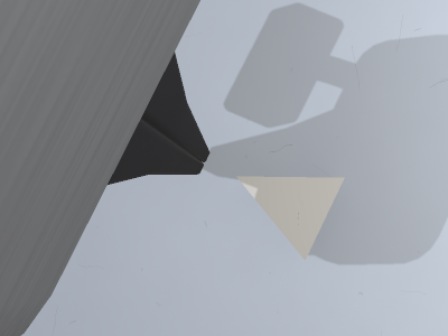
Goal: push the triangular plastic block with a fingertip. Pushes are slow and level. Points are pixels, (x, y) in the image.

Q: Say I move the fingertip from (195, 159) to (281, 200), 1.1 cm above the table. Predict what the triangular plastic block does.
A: It slides along with almost no turn.
